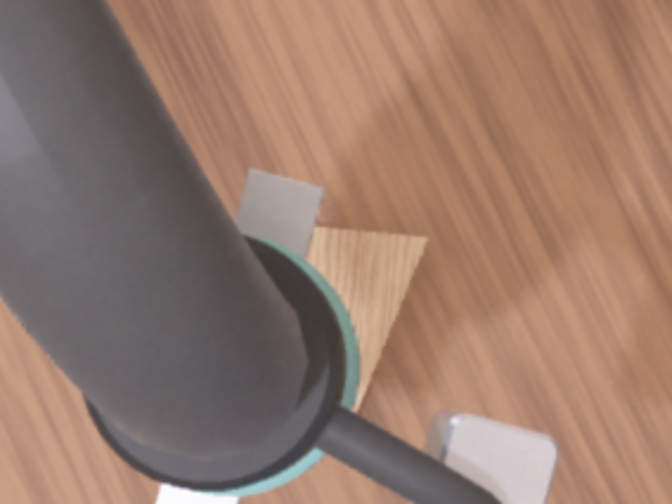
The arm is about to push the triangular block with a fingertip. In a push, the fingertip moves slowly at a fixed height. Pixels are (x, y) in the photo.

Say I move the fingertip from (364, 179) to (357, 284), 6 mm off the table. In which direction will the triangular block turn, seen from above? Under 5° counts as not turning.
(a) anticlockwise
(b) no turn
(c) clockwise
b
